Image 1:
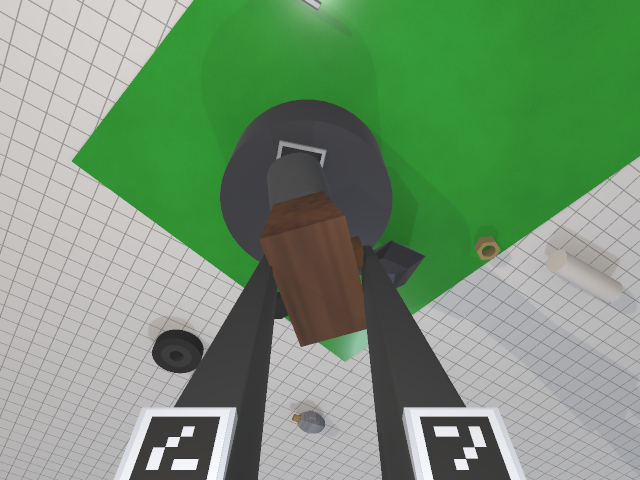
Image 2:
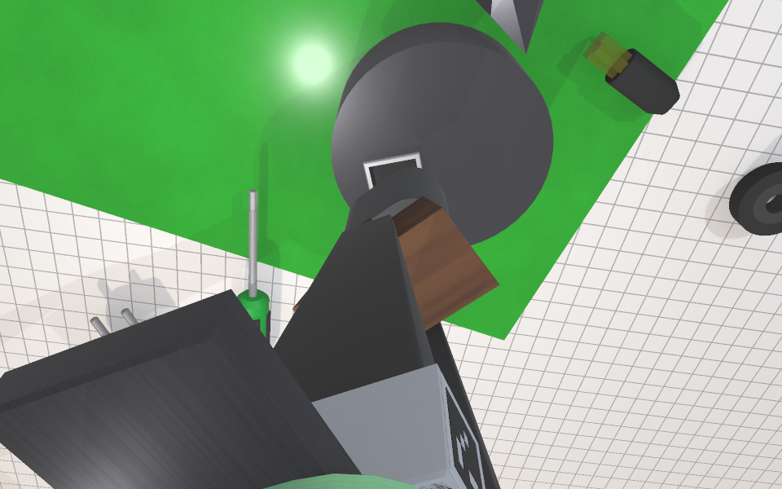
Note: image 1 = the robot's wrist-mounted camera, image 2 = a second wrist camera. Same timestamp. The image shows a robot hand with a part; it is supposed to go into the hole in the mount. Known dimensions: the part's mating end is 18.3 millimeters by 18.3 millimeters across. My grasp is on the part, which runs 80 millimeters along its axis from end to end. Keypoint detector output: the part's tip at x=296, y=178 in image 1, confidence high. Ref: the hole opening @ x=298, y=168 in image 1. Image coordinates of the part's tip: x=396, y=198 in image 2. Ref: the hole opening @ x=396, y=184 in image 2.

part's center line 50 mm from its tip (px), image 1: x=309, y=236
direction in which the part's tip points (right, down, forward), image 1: [-0.14, -0.55, 0.82]
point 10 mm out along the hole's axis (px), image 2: x=396, y=195
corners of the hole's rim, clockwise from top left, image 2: x=368, y=167, x=415, y=158, x=423, y=200, x=378, y=208
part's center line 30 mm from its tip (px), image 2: x=396, y=226
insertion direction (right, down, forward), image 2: [0.00, -0.52, 0.85]
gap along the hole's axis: 12.1 mm
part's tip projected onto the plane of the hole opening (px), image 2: x=396, y=185
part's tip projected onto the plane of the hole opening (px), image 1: x=297, y=168
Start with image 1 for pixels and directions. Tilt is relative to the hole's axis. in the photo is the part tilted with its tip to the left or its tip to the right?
left
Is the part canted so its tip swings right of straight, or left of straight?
Left
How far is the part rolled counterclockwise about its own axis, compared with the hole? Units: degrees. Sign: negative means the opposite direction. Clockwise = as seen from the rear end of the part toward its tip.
26
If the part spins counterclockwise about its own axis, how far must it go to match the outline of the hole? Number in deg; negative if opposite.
-26
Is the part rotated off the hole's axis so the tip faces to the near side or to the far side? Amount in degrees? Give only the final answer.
near side, 1 degree
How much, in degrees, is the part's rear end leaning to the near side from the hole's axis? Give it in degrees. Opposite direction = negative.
-1
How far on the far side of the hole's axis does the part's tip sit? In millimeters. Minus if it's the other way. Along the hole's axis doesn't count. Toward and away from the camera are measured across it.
0.0
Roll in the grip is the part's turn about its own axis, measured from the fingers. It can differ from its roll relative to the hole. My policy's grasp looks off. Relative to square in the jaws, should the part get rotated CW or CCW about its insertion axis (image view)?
CW
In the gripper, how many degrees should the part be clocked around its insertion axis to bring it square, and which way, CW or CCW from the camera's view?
13° CW
